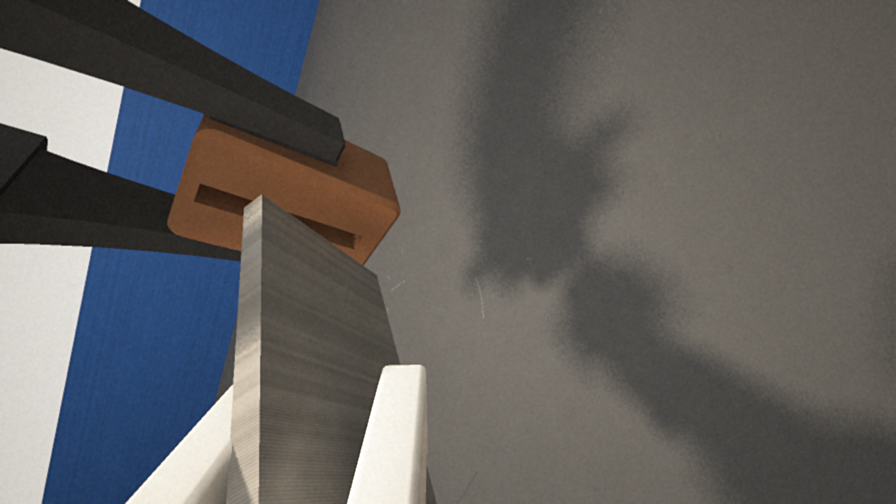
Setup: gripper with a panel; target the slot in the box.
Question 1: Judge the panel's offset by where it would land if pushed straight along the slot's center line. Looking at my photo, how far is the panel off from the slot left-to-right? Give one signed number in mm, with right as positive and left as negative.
+9 mm
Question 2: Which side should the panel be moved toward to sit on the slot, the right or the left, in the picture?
left
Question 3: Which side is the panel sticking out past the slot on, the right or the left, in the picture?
right
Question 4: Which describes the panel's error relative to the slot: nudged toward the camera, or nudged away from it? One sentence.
It's nudged away from the camera.
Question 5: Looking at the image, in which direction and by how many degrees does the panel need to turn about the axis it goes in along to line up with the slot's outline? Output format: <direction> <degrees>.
counterclockwise 24
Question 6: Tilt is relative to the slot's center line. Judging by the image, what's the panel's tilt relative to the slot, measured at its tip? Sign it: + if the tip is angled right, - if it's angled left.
-4°
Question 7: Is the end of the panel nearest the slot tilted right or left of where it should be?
left
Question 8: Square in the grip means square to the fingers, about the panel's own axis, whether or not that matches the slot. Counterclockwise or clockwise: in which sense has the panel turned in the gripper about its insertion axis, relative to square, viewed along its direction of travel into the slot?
Counterclockwise
